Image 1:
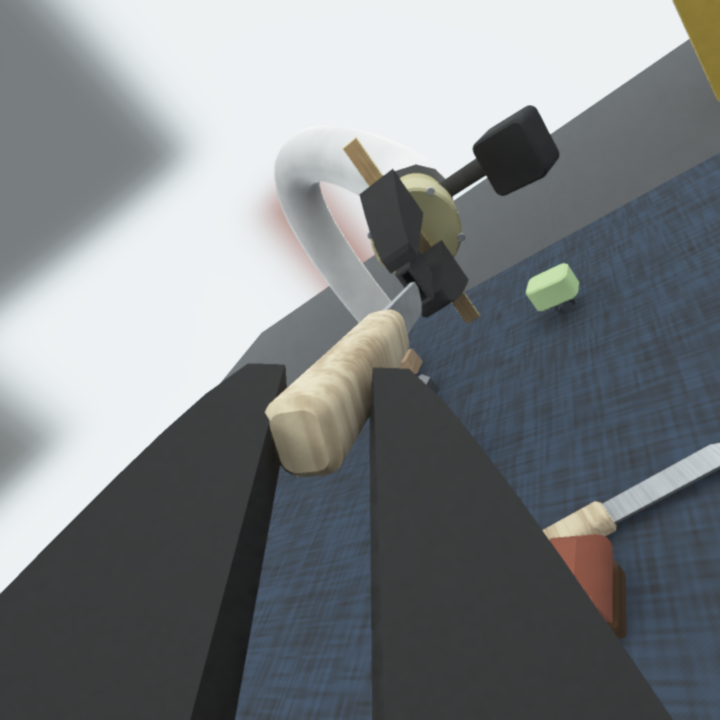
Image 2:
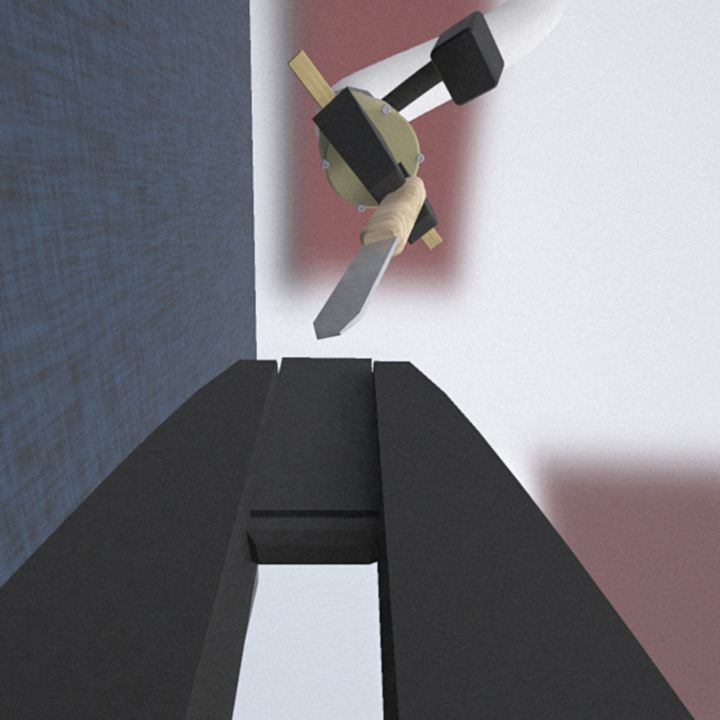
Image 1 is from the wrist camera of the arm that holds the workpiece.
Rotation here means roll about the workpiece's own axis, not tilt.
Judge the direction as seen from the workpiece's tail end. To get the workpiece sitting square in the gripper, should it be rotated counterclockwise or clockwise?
Clockwise
